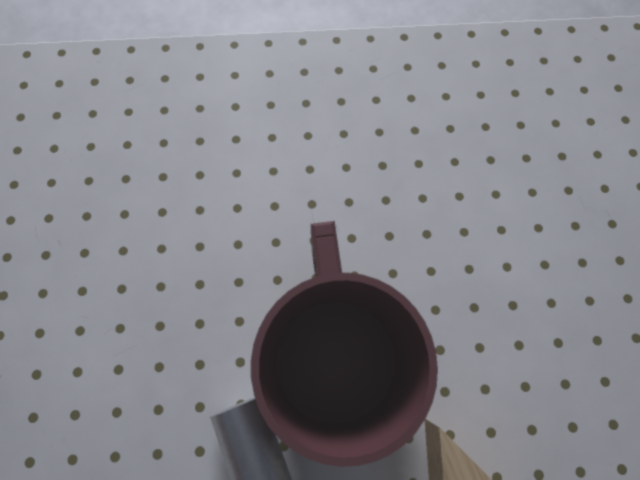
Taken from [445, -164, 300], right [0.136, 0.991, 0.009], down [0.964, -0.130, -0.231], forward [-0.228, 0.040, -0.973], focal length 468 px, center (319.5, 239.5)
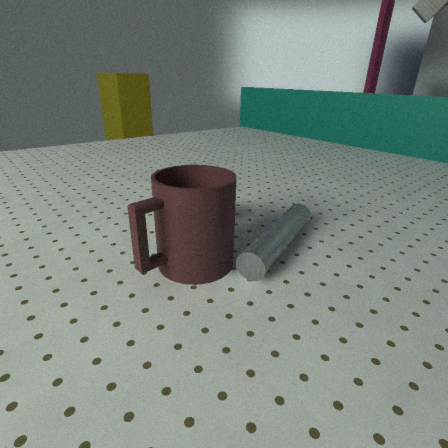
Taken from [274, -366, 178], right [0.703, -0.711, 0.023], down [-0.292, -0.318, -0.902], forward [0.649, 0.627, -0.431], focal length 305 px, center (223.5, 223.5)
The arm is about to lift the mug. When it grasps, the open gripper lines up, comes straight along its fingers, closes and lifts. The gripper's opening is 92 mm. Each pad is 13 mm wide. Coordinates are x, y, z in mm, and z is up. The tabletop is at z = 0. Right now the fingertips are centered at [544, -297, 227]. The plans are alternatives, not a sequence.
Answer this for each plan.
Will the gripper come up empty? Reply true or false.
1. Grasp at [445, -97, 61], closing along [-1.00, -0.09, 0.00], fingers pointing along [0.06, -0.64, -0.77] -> true
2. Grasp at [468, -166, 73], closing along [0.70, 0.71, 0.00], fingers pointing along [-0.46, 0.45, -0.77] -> false
